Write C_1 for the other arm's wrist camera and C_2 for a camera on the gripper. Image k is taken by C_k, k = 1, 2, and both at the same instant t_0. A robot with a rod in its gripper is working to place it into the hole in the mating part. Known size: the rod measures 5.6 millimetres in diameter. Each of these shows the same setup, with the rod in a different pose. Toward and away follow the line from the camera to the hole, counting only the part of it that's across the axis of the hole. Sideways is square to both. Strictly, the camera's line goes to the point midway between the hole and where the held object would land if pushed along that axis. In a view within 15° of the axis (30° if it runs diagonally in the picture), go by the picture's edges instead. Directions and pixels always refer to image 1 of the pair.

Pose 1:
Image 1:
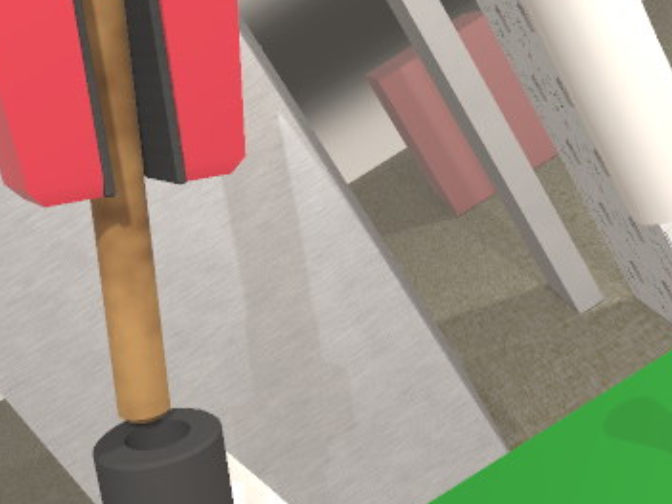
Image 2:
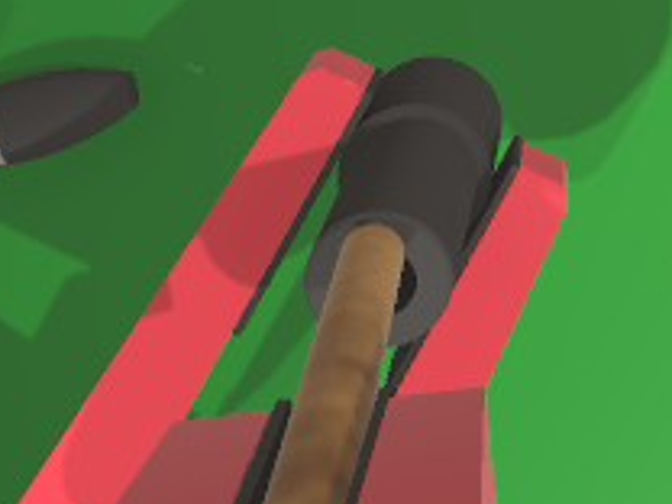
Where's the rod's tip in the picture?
(145, 415)
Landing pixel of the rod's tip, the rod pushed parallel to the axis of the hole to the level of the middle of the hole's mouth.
(146, 423)

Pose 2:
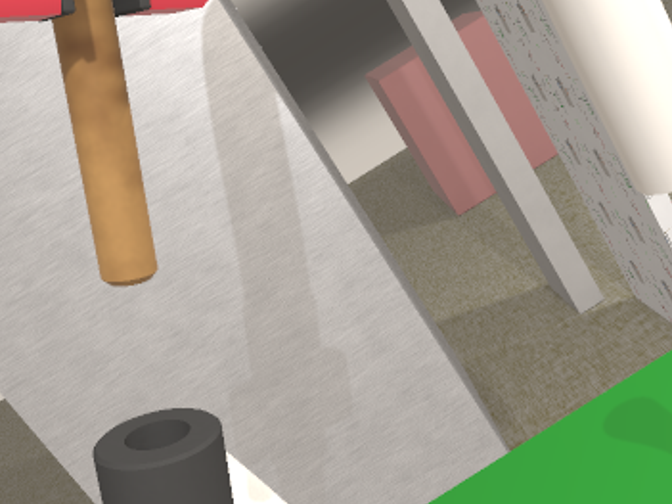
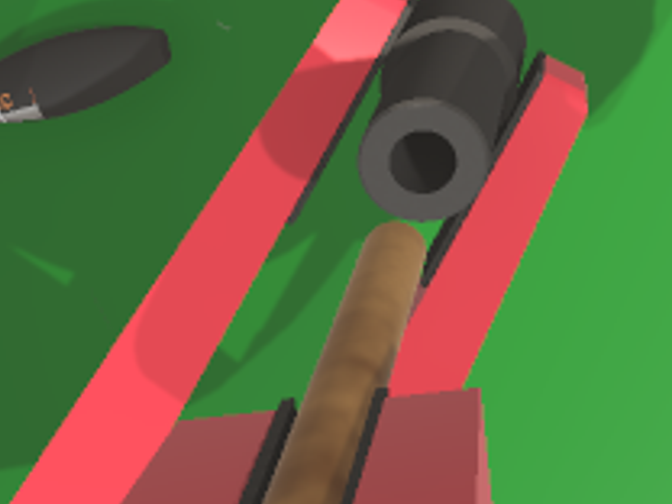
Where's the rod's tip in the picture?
(130, 280)
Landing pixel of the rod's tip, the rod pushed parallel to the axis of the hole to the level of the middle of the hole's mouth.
(158, 436)
